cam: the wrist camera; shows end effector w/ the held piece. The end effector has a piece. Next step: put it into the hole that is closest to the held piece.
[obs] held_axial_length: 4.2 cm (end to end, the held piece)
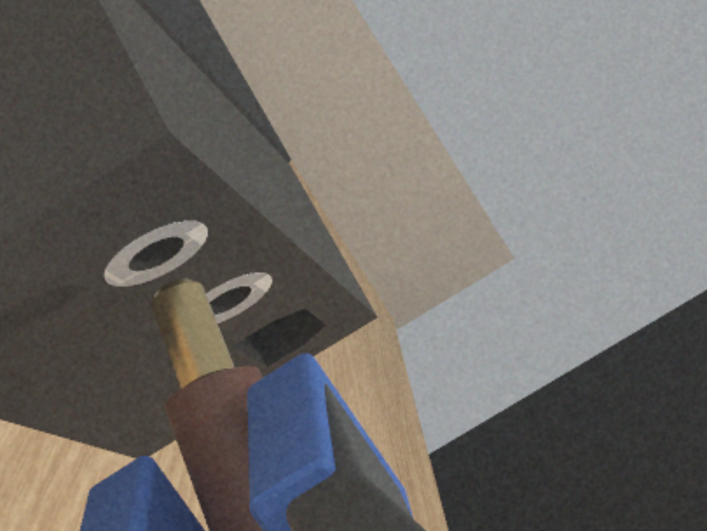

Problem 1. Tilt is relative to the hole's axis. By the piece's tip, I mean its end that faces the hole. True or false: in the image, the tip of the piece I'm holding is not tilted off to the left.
True
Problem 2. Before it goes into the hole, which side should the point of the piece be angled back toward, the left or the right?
It should be angled back toward the left.
